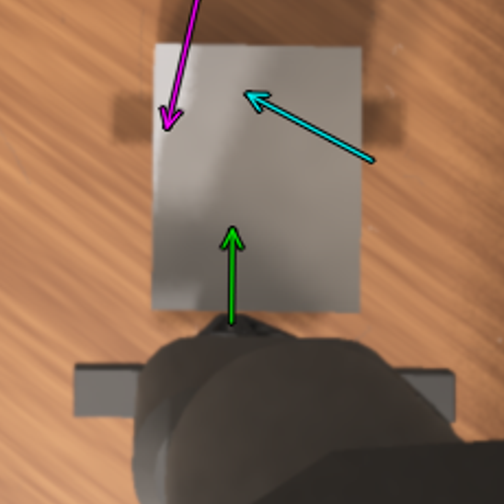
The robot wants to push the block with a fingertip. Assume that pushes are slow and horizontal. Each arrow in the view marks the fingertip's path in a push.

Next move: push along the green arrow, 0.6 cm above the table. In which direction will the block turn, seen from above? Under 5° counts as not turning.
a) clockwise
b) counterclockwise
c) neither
c
